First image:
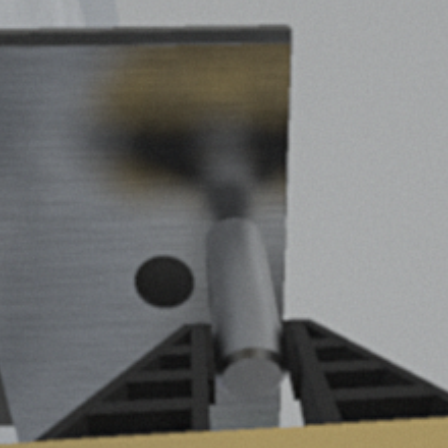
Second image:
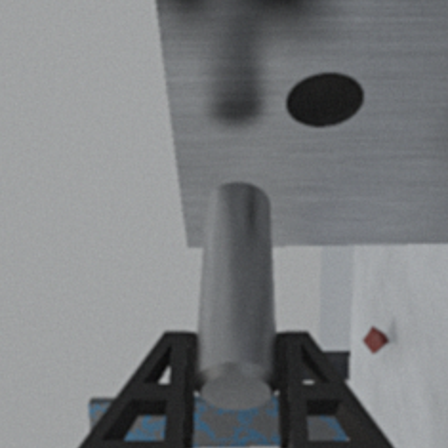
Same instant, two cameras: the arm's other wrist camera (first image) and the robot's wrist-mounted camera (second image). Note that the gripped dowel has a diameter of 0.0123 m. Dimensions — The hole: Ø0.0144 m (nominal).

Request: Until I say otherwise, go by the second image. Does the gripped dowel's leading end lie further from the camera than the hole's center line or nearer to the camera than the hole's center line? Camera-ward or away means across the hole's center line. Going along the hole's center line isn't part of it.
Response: further
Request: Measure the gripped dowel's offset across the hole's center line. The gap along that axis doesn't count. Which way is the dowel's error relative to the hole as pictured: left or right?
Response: Left
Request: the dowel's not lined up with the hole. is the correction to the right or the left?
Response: to the right
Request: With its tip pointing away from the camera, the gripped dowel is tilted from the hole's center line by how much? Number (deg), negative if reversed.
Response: 12
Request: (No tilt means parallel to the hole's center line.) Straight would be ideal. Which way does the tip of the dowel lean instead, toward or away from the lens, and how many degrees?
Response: Away from the lens, 12°
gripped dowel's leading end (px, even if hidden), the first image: (233, 239)
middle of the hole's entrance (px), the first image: (164, 282)
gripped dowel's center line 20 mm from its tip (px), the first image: (241, 301)
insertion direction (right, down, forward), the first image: [-0.06, -0.53, 0.85]
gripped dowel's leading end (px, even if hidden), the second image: (238, 201)
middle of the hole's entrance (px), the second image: (324, 101)
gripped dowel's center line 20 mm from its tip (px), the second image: (237, 284)
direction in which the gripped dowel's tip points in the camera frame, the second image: [0.01, -0.66, 0.75]
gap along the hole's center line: 11.2 mm
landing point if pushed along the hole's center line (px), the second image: (237, 156)
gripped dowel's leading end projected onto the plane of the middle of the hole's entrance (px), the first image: (230, 219)
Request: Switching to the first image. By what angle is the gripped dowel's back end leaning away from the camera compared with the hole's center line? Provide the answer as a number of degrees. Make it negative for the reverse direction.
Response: 12
